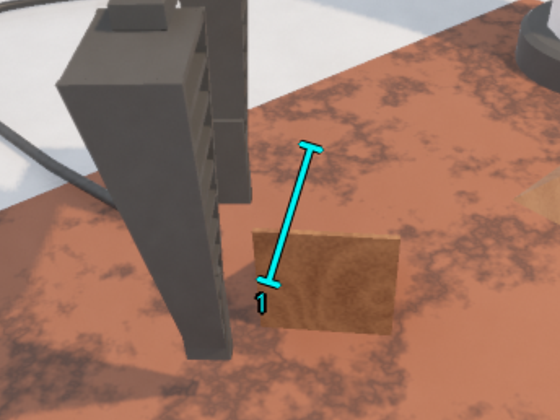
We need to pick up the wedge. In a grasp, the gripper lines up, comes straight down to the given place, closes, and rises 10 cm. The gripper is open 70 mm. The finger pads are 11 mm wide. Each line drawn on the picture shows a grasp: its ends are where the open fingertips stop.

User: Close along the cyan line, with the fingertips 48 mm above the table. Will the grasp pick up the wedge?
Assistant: No
